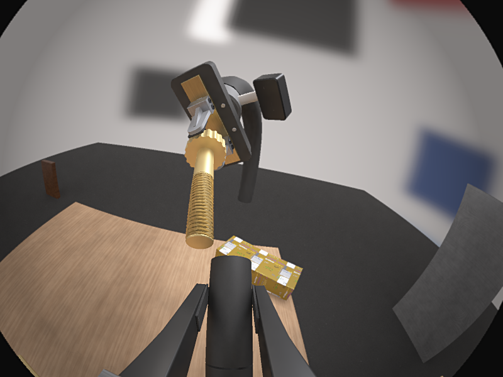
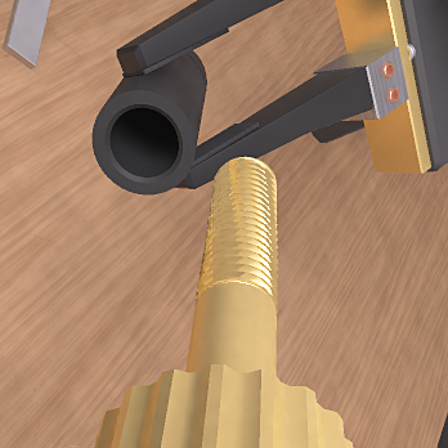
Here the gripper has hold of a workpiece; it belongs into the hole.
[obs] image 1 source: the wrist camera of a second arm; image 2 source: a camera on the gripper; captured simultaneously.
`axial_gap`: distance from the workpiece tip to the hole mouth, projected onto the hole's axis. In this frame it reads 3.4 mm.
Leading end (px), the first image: [199, 243]
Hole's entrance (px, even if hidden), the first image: [231, 262]
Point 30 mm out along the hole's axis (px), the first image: [232, 222]
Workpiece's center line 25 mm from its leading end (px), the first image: [200, 208]
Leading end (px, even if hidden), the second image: [245, 185]
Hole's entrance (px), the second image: [144, 144]
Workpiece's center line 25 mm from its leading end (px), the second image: [241, 238]
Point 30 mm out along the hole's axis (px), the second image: [127, 185]
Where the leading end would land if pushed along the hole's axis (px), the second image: [245, 181]
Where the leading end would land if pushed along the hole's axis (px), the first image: [198, 248]
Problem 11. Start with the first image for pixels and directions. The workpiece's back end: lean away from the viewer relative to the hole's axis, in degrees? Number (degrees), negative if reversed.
+6
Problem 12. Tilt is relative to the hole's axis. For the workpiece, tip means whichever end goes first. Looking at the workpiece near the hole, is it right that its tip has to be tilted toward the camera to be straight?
No
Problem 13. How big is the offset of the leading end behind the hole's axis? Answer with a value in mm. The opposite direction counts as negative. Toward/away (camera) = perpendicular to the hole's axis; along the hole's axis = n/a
-18.0
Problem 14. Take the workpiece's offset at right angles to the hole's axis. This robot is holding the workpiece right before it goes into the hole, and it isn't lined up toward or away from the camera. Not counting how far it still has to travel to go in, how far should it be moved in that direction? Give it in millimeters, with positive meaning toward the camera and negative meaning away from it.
-18.0 mm
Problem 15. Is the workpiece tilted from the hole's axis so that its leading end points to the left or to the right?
Right
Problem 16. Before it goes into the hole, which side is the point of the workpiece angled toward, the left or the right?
It's angled toward the right.
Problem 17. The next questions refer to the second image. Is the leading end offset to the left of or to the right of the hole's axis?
Right
